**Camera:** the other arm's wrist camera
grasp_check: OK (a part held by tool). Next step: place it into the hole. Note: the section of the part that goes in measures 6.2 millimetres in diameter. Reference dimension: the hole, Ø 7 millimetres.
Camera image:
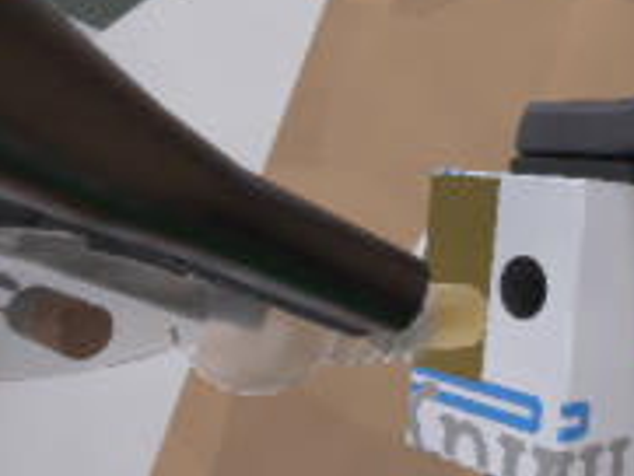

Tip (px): (467,315)
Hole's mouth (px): (522,287)
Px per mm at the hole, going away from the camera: 6.9
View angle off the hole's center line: 43°
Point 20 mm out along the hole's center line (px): (371,291)
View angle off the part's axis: 44°
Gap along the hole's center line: 7.1 mm
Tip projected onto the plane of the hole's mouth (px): (515,313)
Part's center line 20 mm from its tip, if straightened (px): (293,326)
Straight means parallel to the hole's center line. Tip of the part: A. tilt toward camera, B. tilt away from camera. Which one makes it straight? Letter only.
A
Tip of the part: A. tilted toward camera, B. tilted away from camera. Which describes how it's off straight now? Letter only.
B
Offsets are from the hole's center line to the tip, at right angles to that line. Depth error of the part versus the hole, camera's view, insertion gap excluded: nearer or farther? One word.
farther
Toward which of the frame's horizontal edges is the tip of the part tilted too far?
Toward the bottom edge
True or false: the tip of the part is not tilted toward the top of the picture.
True
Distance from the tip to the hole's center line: 2.9 mm
